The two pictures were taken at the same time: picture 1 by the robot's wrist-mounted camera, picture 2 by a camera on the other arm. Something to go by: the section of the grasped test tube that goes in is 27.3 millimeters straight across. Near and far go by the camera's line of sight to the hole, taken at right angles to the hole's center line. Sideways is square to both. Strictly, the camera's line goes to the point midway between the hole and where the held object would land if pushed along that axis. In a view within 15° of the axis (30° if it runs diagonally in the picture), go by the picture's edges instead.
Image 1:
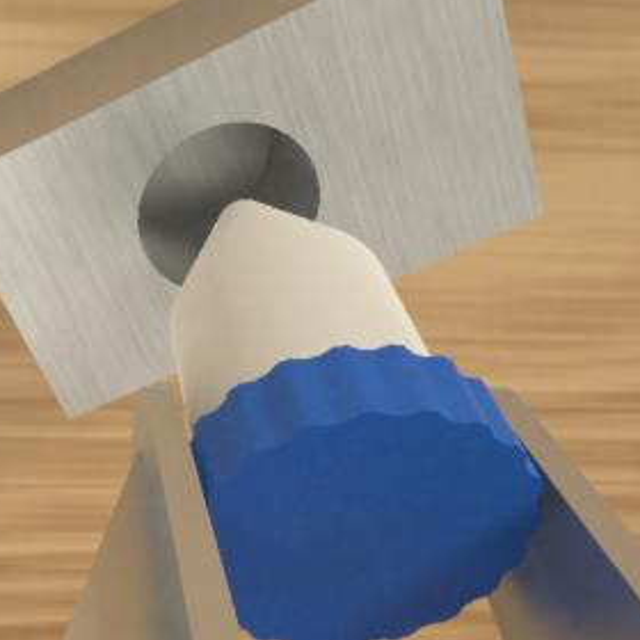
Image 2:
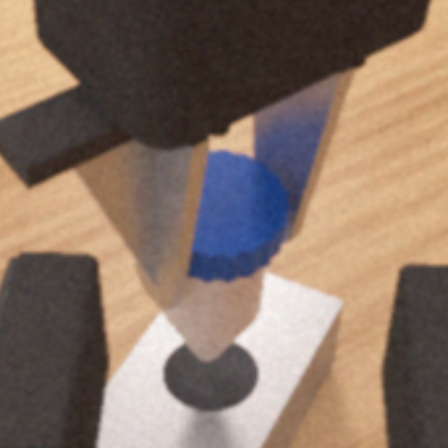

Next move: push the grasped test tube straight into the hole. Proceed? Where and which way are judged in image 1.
No. Tilt the grasped test tube's tail end 6 degrees right and 4 degrees closer to the camera, pivoting on its tip. Move the grasped test tube 1.0 mm left and 1.6 mm farther from the camera. Then guide it straight in.
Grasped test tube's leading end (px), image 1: (242, 220)
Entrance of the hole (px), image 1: (228, 212)
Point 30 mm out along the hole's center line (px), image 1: (284, 304)
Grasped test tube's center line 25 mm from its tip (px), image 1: (278, 320)
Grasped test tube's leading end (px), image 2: (206, 350)
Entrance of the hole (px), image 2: (210, 372)
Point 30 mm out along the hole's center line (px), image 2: (212, 299)
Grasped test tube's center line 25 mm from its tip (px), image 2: (210, 297)
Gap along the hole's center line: 7.8 mm
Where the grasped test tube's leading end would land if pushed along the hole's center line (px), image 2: (206, 368)
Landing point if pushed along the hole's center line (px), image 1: (229, 200)
